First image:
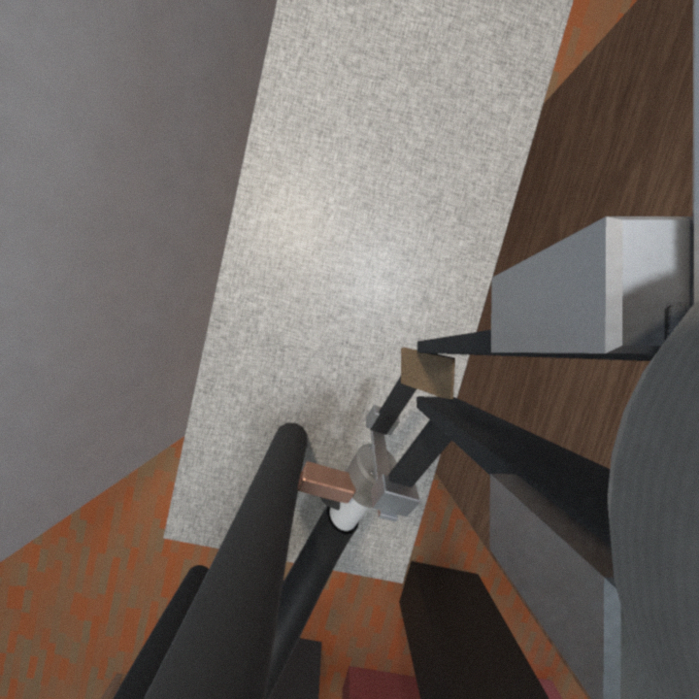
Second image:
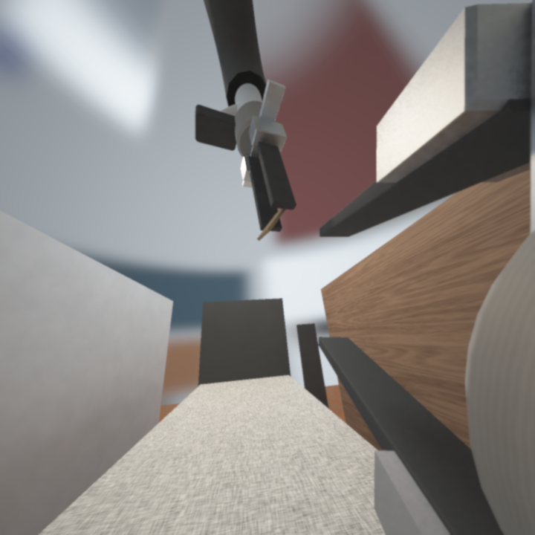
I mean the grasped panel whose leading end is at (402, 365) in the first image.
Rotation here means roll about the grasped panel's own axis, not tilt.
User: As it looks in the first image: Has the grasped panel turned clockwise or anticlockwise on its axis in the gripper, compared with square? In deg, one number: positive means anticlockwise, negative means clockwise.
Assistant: 13

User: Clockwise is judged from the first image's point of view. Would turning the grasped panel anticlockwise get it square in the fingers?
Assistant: No

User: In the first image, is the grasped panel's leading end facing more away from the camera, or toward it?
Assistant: Away
